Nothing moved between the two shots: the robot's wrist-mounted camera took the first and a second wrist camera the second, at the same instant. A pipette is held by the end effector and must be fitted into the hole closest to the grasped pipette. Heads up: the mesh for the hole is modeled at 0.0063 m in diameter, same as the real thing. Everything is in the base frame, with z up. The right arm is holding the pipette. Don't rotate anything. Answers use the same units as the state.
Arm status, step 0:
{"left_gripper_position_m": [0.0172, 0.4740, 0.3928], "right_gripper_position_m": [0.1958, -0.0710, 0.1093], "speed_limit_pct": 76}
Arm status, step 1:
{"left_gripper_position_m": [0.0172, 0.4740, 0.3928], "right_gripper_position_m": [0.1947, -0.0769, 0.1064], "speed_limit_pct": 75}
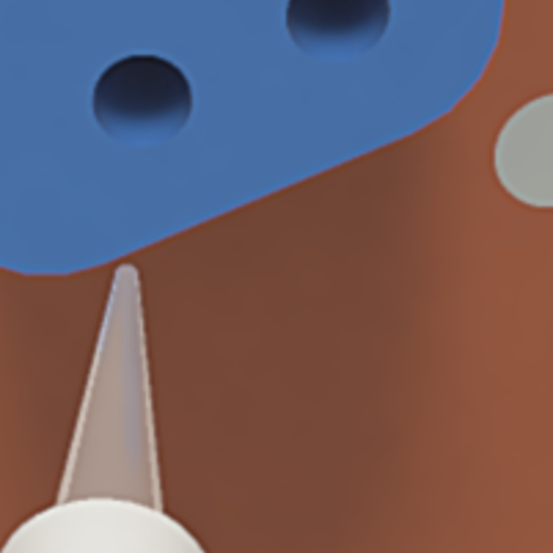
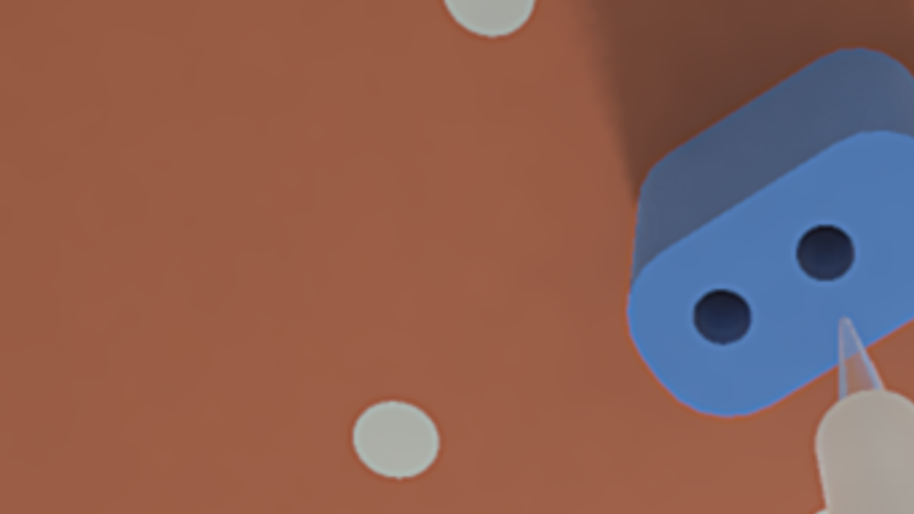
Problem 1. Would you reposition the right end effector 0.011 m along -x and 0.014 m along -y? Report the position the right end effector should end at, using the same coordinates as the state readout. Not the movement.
[0.1837, -0.0909, 0.1064]
